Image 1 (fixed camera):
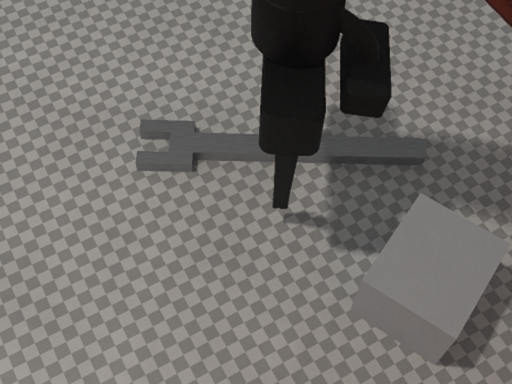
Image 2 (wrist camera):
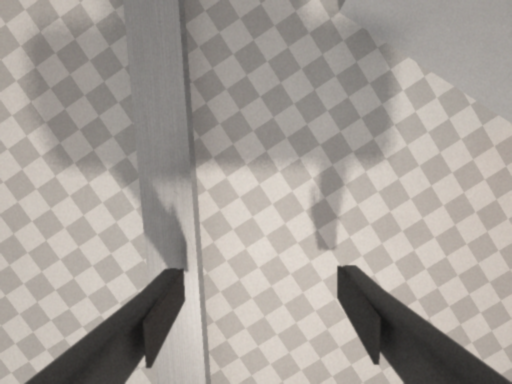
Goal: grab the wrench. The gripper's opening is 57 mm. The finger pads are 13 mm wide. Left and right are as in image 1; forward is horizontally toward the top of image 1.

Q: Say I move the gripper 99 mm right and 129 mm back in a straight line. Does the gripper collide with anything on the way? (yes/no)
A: yes
